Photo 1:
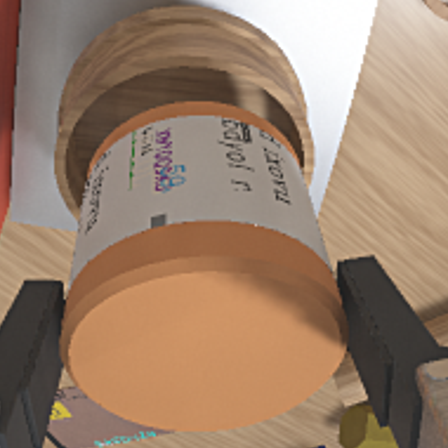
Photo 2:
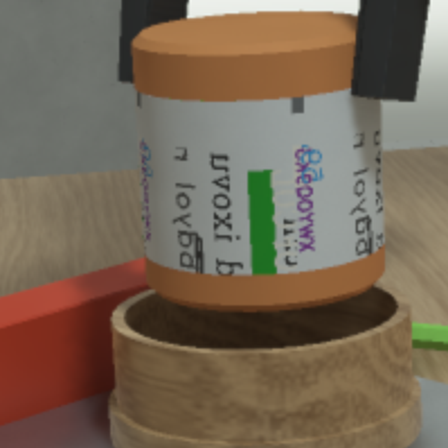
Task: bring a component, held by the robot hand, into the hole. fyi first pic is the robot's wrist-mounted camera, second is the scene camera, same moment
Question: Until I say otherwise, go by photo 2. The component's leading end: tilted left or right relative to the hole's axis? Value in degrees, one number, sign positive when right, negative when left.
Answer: 0
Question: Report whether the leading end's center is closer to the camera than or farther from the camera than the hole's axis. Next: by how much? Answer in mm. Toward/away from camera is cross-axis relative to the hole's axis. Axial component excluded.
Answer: closer, 2 mm
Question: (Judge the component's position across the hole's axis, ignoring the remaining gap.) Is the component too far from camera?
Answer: No
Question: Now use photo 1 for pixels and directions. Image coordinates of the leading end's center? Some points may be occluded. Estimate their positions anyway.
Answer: (194, 188)
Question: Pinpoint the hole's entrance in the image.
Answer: (184, 171)
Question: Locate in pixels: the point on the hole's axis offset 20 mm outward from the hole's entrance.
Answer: (187, 216)
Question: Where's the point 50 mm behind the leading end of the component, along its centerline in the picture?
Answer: (203, 325)
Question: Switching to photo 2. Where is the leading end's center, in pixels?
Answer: (265, 280)
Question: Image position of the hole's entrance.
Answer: (260, 309)
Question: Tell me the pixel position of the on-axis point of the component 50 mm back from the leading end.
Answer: (256, 72)
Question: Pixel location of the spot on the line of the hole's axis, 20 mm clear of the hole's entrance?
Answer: (256, 228)
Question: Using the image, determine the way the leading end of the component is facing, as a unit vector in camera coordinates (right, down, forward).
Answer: [0.06, 0.95, 0.29]
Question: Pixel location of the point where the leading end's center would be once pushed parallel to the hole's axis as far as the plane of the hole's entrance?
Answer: (266, 311)
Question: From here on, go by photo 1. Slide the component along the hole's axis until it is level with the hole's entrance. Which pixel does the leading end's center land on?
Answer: (193, 172)
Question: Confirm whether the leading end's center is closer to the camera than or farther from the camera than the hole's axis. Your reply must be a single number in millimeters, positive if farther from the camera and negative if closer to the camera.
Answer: 1
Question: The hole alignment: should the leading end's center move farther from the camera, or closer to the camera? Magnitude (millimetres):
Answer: closer, 1 mm
